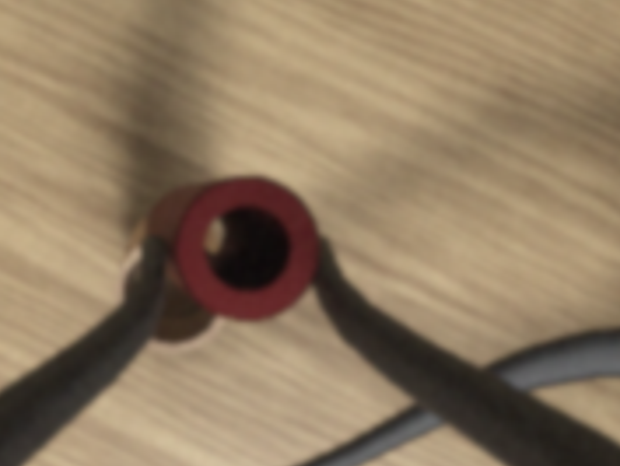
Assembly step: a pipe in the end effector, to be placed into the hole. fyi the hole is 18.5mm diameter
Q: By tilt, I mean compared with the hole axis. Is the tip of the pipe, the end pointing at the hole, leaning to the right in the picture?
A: No

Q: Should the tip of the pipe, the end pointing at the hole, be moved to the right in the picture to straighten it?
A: Yes

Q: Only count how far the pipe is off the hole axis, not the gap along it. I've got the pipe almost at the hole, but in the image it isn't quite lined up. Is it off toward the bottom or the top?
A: top

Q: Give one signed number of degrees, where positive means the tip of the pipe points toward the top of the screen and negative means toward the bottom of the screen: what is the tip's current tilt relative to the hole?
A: -5.3

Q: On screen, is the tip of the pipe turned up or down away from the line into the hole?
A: down

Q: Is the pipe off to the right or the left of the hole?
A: It's off to the right.

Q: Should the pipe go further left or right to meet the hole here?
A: left
